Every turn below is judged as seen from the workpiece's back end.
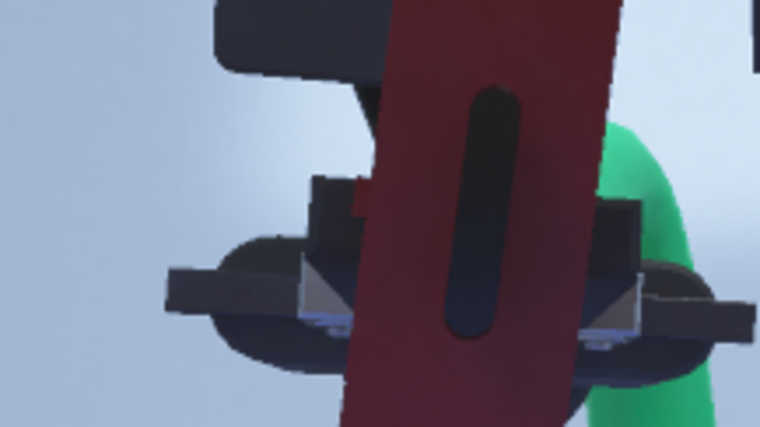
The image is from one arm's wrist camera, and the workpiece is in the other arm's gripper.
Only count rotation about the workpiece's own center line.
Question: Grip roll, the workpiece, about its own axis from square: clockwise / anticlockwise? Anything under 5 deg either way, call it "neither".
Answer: neither

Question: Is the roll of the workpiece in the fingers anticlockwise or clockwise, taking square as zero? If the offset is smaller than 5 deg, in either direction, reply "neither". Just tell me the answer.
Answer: neither

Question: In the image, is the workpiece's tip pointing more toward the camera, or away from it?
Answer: toward
